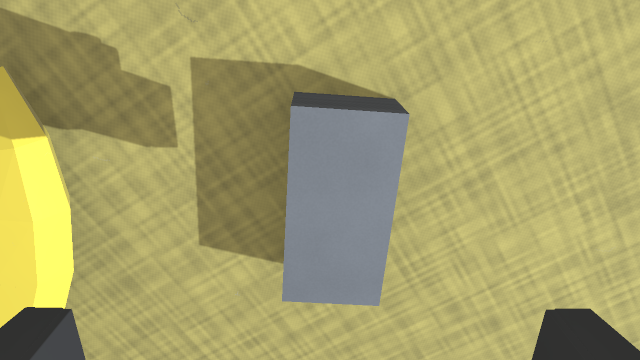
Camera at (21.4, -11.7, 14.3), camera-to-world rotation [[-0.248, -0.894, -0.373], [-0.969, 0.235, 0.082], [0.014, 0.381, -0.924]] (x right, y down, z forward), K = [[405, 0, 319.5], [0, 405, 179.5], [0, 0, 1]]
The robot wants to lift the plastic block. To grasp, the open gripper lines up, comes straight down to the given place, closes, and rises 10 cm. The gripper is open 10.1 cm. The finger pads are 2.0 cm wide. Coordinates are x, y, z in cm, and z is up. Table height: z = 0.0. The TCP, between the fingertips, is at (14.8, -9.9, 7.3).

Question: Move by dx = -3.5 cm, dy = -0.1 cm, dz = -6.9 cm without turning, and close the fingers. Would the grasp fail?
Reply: No.

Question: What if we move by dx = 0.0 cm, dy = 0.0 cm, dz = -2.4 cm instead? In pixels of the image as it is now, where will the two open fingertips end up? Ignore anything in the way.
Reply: (128, 279) and (491, 280)

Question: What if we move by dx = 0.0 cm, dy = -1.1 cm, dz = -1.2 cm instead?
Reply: (150, 297) and (553, 298)

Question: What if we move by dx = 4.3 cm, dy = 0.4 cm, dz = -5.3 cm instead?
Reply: (95, 110) and (426, 113)

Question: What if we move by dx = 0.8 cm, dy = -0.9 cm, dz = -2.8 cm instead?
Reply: (152, 237) and (514, 239)

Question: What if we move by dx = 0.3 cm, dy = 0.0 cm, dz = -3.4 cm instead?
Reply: (139, 251) and (477, 252)
